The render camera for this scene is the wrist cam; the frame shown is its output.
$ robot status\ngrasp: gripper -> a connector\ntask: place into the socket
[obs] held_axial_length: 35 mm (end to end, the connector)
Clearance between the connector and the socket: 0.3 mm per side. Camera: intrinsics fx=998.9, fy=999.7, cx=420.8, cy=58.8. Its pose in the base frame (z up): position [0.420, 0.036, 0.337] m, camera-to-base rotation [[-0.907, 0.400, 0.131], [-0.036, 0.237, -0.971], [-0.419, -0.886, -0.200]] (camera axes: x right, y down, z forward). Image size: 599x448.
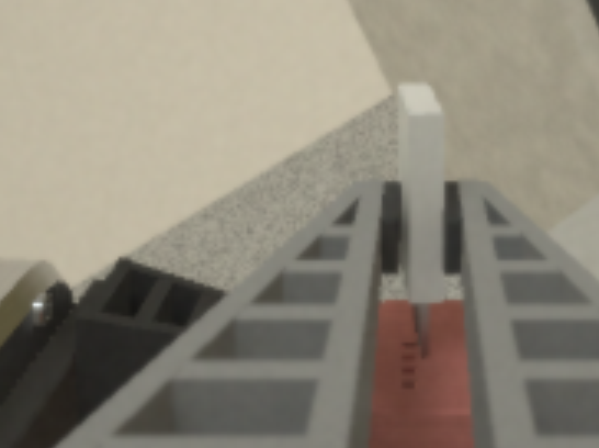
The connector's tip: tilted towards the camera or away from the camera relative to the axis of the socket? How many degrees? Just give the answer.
0°
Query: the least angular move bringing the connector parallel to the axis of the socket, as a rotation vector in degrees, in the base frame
[0, 0, 0]
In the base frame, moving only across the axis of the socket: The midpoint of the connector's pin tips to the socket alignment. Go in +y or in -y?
+y
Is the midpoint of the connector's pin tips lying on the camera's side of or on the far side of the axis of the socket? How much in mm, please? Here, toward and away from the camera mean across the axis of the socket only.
7 mm to the far side
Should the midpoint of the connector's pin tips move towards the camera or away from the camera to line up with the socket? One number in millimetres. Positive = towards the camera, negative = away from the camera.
7
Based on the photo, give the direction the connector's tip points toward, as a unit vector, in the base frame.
[0.42, 0.02, -0.91]
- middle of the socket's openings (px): (409, 363)
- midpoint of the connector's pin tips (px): (420, 337)
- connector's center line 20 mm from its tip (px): (420, 202)
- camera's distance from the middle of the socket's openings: 14.0 cm
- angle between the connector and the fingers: 90°
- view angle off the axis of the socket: 61°
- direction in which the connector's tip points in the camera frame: [0.00, 0.98, 0.21]
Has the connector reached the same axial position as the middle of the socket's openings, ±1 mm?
yes
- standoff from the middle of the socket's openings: 0 mm
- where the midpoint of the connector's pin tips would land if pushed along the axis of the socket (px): (420, 338)
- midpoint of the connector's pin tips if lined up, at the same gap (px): (409, 362)
